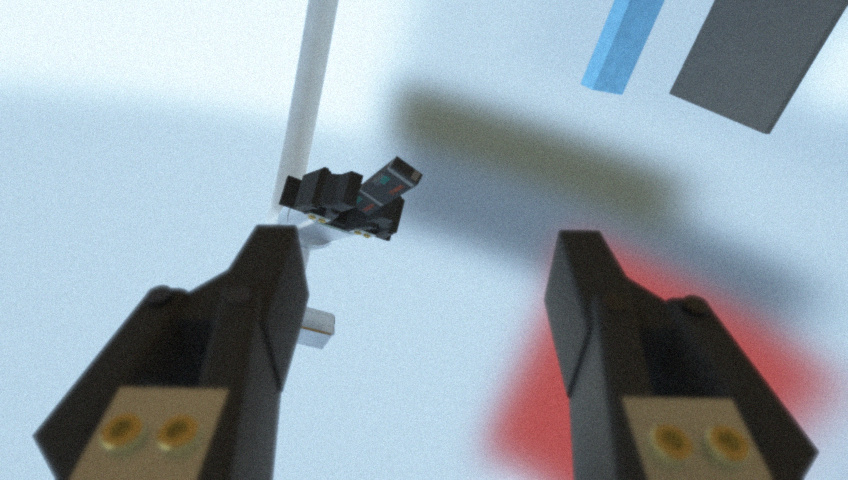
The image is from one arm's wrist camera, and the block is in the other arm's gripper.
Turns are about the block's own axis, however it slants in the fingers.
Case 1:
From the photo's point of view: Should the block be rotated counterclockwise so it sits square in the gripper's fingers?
yes

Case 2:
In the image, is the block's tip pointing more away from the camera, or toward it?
toward

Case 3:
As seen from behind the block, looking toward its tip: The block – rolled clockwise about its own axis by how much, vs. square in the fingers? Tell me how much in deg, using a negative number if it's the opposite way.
-16

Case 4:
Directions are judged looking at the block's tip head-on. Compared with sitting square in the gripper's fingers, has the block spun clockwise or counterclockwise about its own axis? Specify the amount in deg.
16 degrees clockwise
